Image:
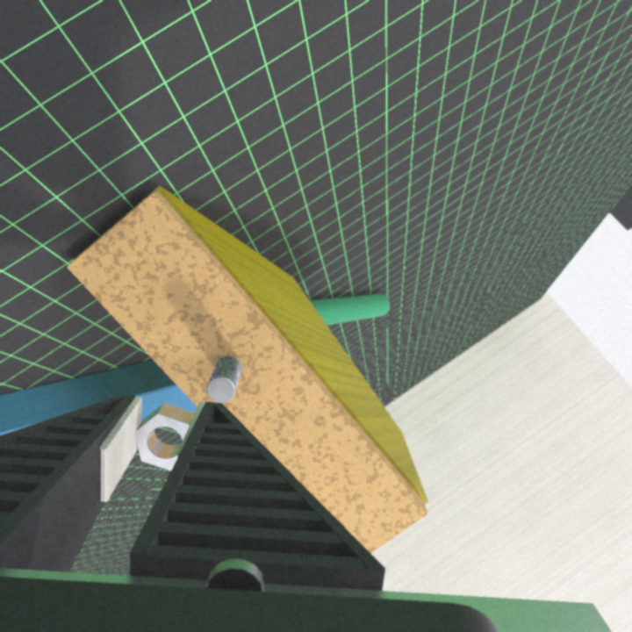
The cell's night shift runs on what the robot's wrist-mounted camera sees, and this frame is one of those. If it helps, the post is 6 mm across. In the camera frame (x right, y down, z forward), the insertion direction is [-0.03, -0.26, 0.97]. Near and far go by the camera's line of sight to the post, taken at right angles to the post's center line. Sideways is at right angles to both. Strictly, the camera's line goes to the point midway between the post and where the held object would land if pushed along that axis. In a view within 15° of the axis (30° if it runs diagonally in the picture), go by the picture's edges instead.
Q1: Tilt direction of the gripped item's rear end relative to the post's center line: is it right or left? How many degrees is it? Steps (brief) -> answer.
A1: Leading end at (171, 429)
10 mm back along its center line: (158, 456)
If it were straight, that would be at (158, 456)
The difference has a component of 0.0 px right
At about 6.08 px/mm, that's 0.0 / 6.08 = 0.0 mm
Its rear end leans asin(0.0 / 10) = 0° that way
=> 0°

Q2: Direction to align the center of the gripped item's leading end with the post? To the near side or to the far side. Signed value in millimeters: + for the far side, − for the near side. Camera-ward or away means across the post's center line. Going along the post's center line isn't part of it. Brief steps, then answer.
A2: Leading end at (171, 429), post at (220, 390)
Gap along the axis ≈ 12.0 mm
Pushed straight on, it lands at (184, 403)
Its miss has a component of 25.2 px to the far side
Scale that way ≈ 4.54 px/mm
Offset = 25.2 / 4.54 = 5.6 mm
=> -5.6
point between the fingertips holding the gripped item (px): (170, 421)
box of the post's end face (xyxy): [206, 376, 235, 403]
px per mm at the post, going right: 4.9
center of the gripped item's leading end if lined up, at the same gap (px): (211, 415)
